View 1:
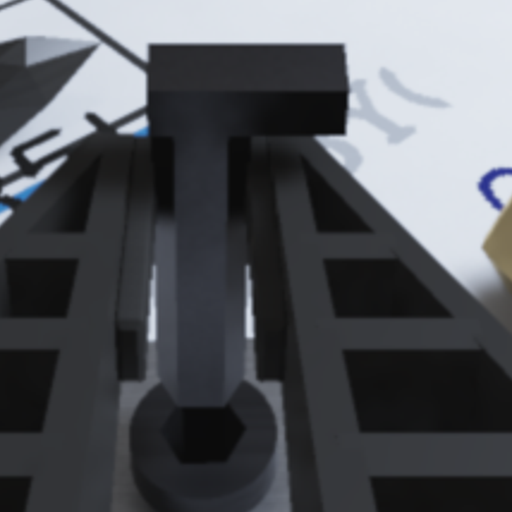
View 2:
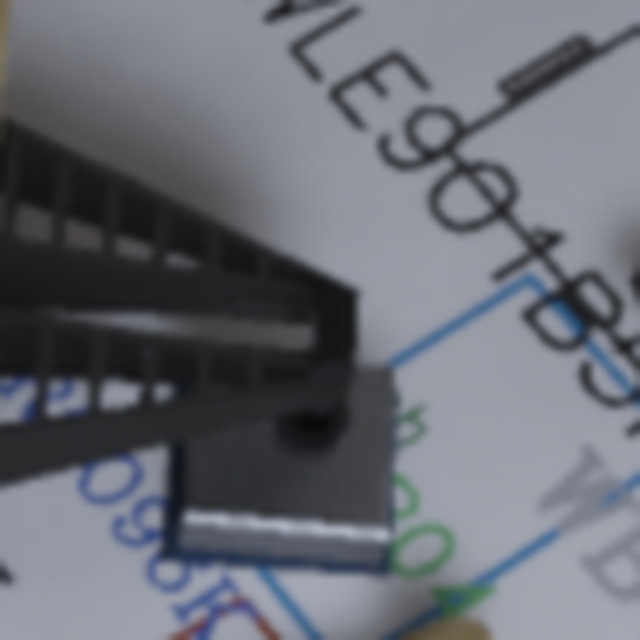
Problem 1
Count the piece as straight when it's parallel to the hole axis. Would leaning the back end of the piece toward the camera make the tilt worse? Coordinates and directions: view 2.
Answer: Yes
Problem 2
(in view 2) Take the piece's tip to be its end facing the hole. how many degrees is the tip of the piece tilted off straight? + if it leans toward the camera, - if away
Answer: -2°
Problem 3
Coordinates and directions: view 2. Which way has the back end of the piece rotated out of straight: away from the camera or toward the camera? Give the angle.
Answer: Toward the camera, 2°
